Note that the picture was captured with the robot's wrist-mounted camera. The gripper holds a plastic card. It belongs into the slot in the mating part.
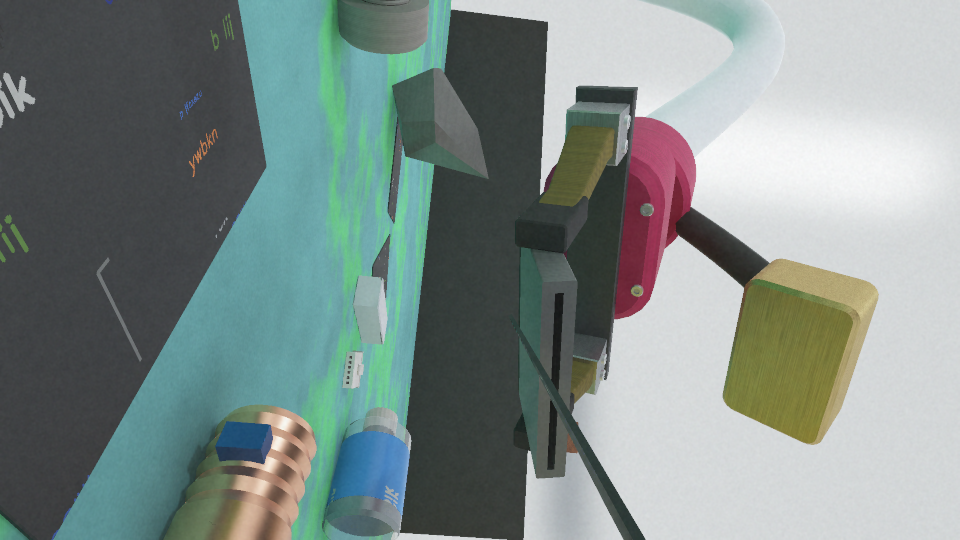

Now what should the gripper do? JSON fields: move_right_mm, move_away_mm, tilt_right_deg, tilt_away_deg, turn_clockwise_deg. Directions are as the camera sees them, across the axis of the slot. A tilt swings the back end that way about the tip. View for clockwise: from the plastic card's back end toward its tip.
{"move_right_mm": 0.3, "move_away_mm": 0.3, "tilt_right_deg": -6, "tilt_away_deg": 17, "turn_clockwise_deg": 24}
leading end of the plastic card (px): [560, 413]
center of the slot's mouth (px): [554, 389]
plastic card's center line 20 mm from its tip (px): [582, 454]
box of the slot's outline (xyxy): [547, 294, 563, 469]
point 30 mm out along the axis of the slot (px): [583, 485]
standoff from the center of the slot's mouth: 9.2 mm
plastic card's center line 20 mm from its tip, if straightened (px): [580, 481]
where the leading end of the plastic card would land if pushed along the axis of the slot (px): [553, 388]
